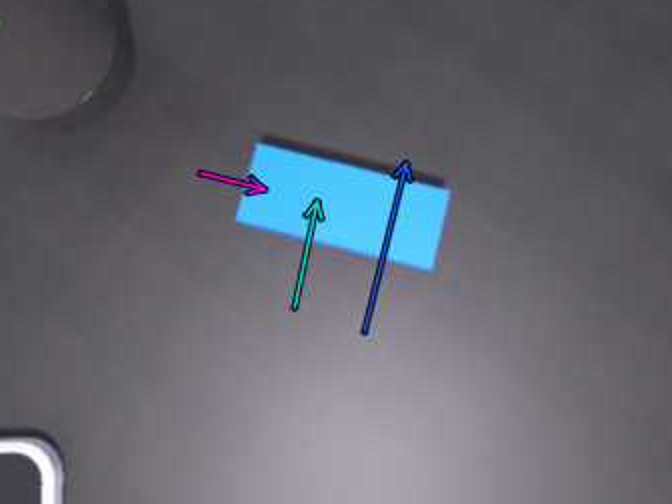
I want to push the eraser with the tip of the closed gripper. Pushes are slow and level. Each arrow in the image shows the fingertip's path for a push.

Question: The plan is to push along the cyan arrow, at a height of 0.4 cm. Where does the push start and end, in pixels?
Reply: From (294, 308) to (317, 201)

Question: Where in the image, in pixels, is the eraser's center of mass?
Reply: (344, 208)

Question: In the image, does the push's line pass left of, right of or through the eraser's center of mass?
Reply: Left of it

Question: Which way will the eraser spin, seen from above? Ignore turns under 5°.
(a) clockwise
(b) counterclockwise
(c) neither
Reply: a
